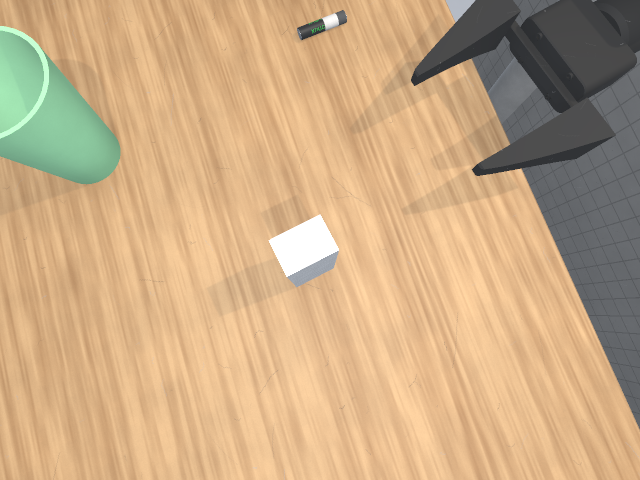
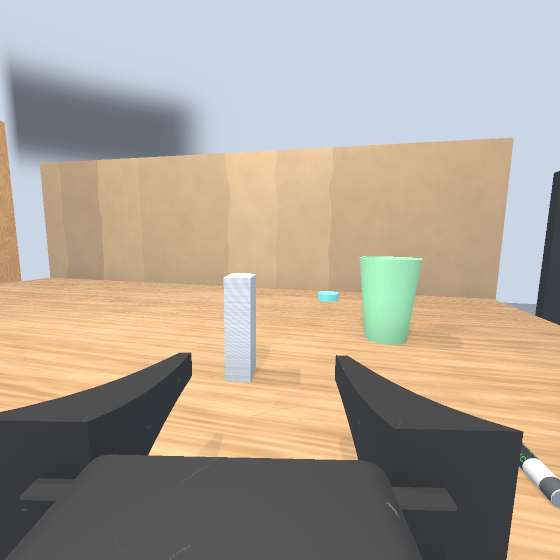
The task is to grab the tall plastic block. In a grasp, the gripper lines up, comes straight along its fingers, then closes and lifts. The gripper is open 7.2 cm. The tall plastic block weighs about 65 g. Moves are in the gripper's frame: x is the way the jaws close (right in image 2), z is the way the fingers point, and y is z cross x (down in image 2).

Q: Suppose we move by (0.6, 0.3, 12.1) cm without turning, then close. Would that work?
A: No

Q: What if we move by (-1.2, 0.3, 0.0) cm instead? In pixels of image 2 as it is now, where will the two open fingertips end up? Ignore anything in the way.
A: (169, 369) and (311, 372)

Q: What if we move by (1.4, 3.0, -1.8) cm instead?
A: (212, 443) and (371, 446)

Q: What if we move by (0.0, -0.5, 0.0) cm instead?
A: (191, 355) and (335, 357)

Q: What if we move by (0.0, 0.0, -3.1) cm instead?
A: (167, 397) and (348, 400)

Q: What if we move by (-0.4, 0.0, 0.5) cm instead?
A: (186, 360) and (324, 362)

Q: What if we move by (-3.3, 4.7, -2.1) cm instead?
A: (108, 481) and (266, 484)

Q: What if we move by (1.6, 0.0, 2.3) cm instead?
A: (231, 348) and (356, 350)

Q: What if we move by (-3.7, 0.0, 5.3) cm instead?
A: (162, 330) and (267, 332)
